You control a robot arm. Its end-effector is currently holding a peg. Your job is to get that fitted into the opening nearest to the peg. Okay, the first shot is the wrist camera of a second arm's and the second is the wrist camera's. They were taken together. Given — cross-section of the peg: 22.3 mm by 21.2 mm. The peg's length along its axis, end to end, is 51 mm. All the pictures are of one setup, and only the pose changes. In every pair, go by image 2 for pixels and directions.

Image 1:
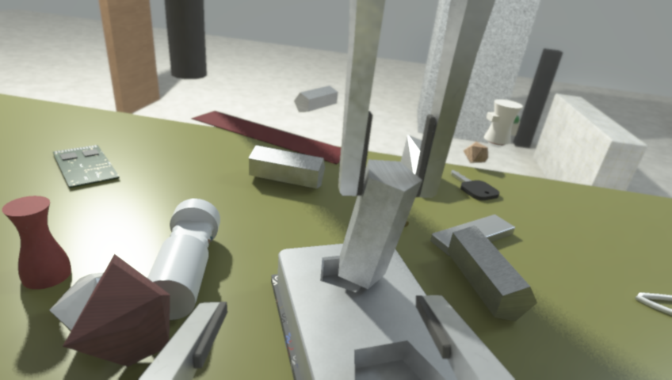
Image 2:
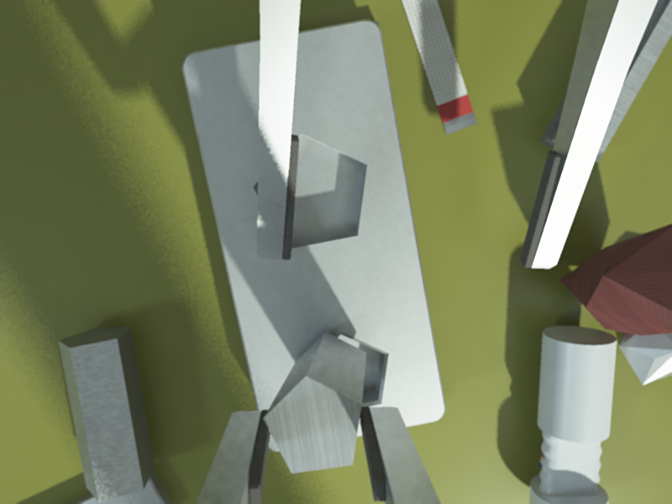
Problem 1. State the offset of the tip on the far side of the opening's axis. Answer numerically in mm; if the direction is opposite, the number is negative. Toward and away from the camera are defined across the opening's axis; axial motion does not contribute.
-3.9

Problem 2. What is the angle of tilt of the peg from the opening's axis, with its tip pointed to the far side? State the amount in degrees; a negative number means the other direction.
6
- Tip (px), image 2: [332, 369]
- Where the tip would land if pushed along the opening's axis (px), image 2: [331, 365]

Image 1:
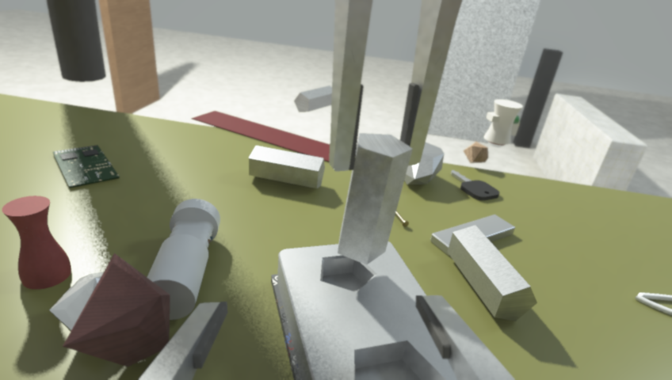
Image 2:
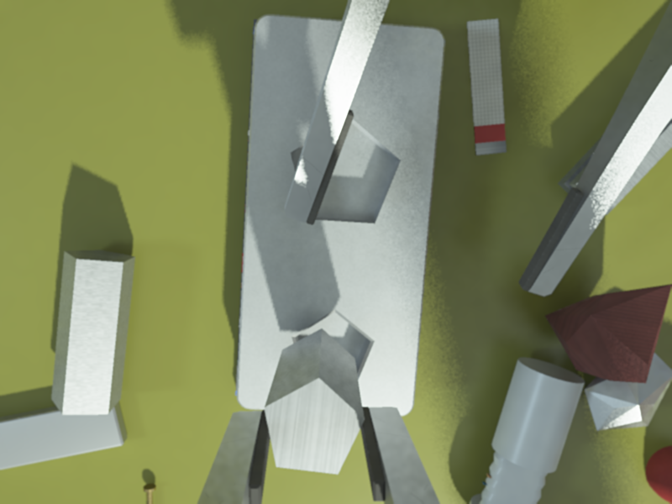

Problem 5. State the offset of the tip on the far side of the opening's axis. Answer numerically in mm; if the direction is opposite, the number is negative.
0.1

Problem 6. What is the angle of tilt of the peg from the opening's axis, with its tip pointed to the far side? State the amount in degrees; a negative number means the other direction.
3
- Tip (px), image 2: [317, 365]
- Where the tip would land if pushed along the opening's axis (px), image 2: [316, 353]

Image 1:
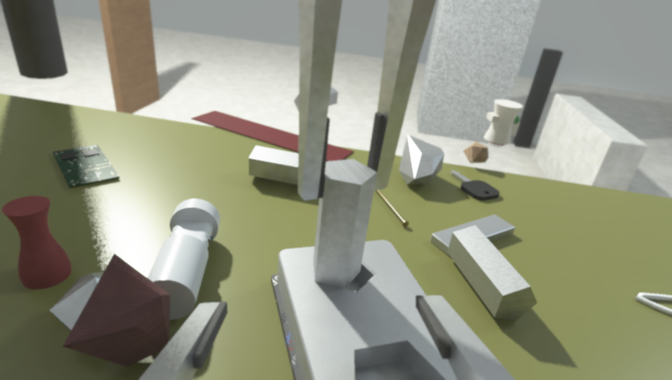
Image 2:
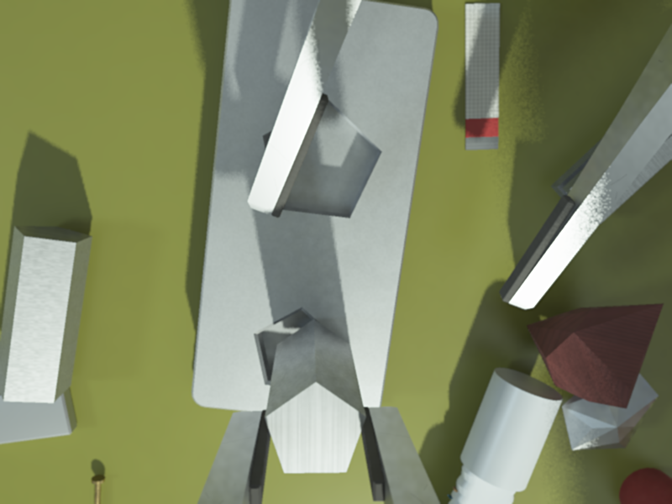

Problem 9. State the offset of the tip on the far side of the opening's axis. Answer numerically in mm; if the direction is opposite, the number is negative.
1.1

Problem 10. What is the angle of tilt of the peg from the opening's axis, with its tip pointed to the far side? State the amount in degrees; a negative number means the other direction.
1
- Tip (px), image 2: [313, 356]
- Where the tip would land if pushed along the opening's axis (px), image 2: [313, 355]

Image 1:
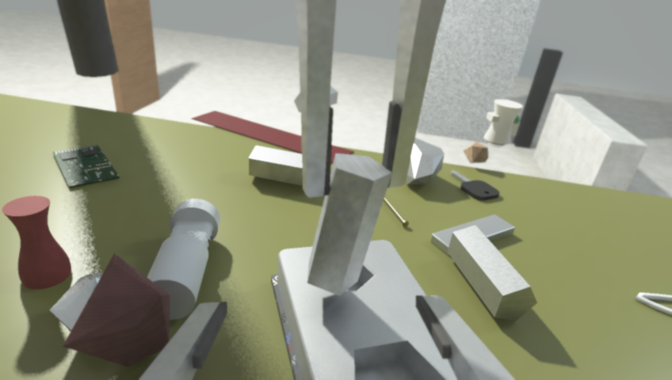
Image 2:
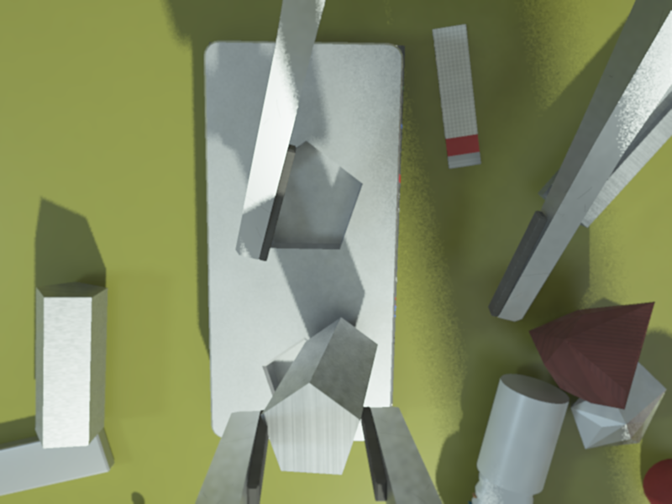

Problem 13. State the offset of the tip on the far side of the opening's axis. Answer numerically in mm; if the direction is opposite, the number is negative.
-12.6

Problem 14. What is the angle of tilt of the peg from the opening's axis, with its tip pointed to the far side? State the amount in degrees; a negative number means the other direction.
-1
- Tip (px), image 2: [341, 354]
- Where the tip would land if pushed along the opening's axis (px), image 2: [341, 345]

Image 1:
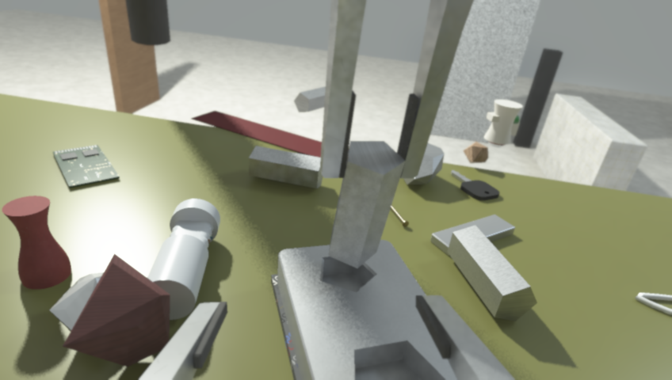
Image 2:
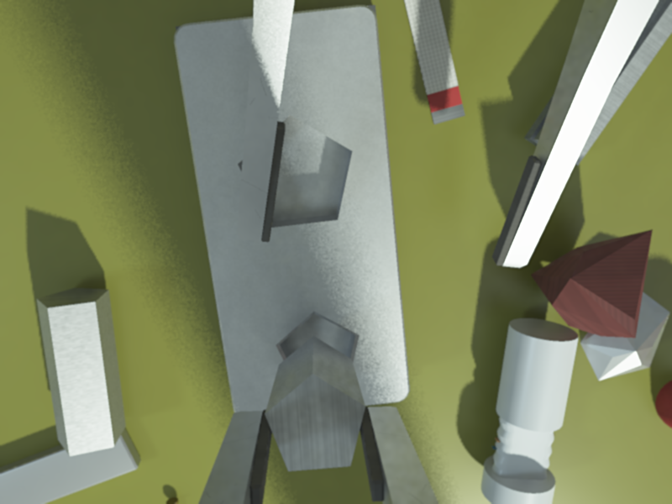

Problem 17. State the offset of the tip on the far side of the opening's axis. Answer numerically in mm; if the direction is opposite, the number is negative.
1.9

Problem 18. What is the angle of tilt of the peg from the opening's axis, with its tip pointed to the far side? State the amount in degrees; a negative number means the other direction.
12
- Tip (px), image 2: [316, 373]
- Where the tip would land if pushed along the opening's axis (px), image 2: [315, 358]
